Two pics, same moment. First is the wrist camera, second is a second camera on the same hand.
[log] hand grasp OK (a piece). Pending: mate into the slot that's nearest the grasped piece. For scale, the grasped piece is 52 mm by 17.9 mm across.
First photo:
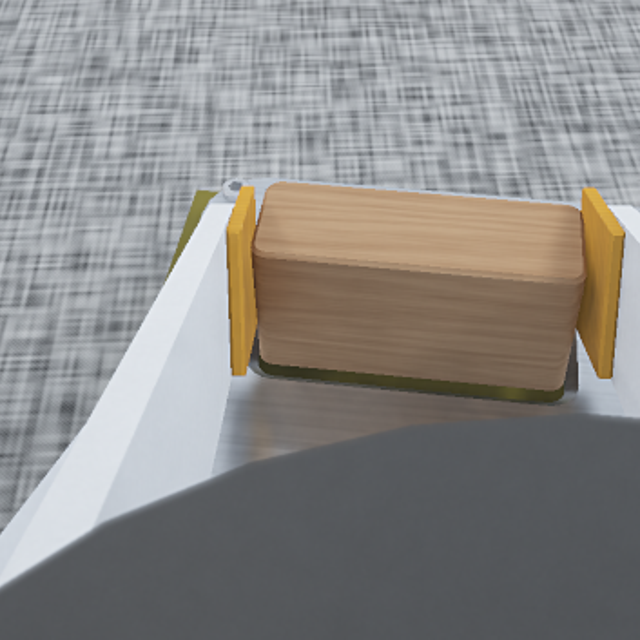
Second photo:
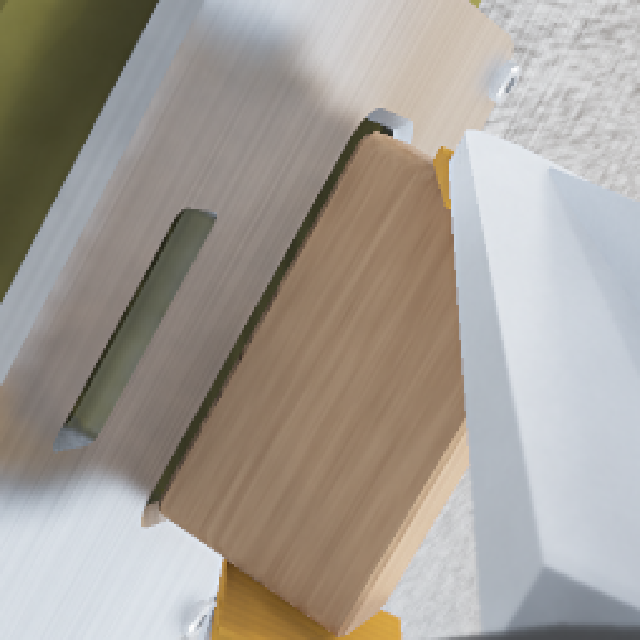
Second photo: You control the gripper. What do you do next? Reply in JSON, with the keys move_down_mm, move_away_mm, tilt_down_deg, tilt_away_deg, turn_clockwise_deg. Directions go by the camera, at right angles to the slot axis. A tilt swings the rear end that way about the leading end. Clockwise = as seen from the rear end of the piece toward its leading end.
{"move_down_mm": 0.0, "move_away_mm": 0.1, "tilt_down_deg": 0, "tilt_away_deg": 0, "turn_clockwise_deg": 0}

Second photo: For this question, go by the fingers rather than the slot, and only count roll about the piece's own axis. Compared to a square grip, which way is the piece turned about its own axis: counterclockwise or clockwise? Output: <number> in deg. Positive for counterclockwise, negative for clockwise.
-7
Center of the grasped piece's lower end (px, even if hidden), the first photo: (413, 339)
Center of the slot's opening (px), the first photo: (413, 339)
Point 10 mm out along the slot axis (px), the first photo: (415, 301)
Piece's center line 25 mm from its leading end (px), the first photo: (419, 237)
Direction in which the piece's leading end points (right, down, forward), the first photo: [-0.01, 0.74, 0.68]
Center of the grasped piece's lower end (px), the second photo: (281, 323)
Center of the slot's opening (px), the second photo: (280, 323)
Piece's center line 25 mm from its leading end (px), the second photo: (454, 434)
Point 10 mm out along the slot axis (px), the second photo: (348, 366)
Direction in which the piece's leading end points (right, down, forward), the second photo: [-0.82, -0.52, 0.25]
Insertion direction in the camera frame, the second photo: [-0.82, -0.52, 0.25]
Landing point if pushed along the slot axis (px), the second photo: (279, 323)
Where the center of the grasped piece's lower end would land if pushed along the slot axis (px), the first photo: (413, 340)

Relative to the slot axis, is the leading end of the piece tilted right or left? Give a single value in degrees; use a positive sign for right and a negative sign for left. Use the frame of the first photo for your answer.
0
